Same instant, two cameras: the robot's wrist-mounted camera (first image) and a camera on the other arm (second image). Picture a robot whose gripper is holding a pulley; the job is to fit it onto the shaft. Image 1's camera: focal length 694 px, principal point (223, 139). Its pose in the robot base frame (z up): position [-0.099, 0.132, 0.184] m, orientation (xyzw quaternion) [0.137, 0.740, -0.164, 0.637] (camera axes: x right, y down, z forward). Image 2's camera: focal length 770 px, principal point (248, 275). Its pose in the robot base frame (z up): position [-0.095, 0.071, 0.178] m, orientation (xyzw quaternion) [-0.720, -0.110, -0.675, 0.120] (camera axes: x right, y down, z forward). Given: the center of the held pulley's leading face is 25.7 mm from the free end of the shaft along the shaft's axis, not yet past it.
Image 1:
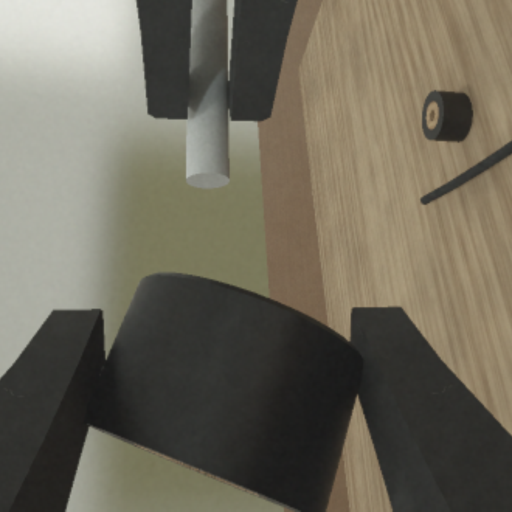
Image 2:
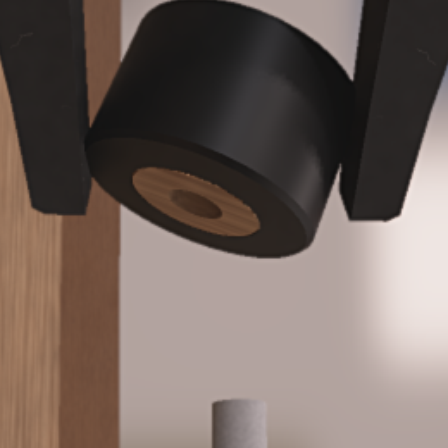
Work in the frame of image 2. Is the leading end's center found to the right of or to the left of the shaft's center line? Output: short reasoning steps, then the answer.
Leading end at (195, 204), shaft at (238, 403)
Gap along the axis ≈ 25.7 mm
Pushed straight on, it lands at (193, 390)
Its miss has a component of 44.9 px to the left
Scale that way ≈ 7.52 px/mm
Offset = 44.9 / 7.52 = 6.0 mm
So: left

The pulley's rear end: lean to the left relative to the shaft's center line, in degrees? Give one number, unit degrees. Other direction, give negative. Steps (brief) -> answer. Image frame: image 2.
Leading end at (195, 204)
20 mm back along its center line: (244, 84)
If it were straight, that would be at (195, 78)
The difference has a component of 48.8 px to the right
At about 6.89 px/mm, that's 48.8 / 6.89 = 7.1 mm
Its rear end leans asin(7.1 / 20) = 21° that way, so its leading end points to the left
So: -21

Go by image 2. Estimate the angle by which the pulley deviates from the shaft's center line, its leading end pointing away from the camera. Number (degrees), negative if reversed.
2

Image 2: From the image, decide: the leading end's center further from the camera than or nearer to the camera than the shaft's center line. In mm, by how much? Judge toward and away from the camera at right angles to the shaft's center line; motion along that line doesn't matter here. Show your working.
Image 2: leading end at (195, 204), shaft at (238, 403)
Image 1: leading end at (250, 321), shaft at (207, 180)
Let g be the gap along the axis, d the offset away from image 2's camera, and s the offset to the right in image 2
s ≈ -6.0 mm
In image 2 it looks 27.1 mm out along the axis: 0.99 g - 0.17 d = 27.1
In image 1 it looks 20.3 mm out along the axis: 0.93 g + 0.36 d - 0.01 s = 20.3
Solving: g = 25.6 mm, d = -10.0 mm
So: 10.0 mm nearer
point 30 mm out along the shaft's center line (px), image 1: (207, 361)
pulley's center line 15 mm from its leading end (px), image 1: (213, 426)
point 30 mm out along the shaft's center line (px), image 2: (236, 206)
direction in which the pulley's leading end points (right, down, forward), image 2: [-0.34, 0.89, -0.29]
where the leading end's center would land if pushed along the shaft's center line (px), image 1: (246, 157)
